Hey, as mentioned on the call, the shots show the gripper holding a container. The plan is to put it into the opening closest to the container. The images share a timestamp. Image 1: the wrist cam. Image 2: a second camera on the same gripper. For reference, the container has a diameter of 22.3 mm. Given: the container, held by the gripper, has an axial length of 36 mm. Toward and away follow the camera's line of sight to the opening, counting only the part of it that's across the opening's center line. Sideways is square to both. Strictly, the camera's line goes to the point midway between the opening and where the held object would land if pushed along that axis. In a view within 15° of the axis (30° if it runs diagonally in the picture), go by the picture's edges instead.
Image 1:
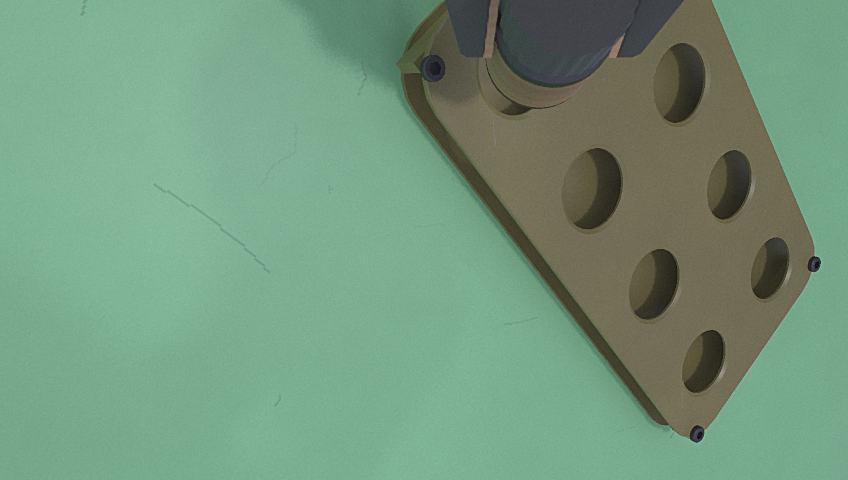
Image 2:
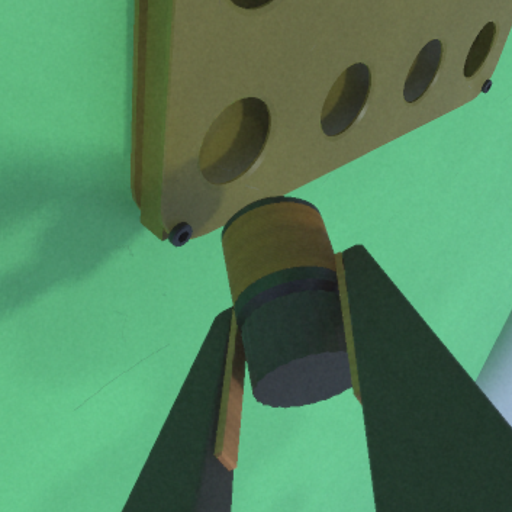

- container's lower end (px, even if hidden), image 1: (536, 60)
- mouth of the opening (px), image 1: (518, 68)
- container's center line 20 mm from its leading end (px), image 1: (554, 27)
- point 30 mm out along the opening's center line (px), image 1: (607, 65)
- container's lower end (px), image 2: (270, 224)
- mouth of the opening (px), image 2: (239, 143)
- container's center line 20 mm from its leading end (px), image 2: (291, 303)
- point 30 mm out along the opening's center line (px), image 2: (336, 206)
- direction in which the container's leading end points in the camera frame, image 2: [-0.22, -0.71, 0.67]
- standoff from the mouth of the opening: 20 mm
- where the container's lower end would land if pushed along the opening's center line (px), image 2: (209, 180)
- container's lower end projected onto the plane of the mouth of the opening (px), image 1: (481, 62)
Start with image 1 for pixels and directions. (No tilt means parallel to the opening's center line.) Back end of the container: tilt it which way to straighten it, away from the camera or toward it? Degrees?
Away from the camera, 30.2°
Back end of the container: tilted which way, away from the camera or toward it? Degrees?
Toward the camera, 30.2°
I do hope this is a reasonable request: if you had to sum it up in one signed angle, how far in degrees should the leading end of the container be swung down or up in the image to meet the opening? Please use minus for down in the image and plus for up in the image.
+16.4°
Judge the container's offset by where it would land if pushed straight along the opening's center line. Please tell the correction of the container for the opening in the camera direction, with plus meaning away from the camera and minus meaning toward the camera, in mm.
+11 mm
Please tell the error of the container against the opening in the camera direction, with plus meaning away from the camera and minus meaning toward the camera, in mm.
-11 mm
